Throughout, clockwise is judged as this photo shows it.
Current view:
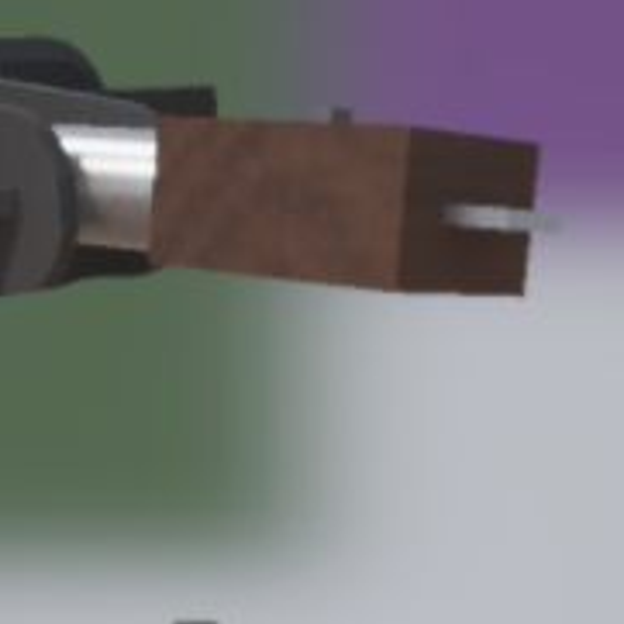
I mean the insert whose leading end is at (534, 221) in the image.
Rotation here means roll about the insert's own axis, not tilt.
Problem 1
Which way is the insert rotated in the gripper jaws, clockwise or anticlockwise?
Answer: Clockwise
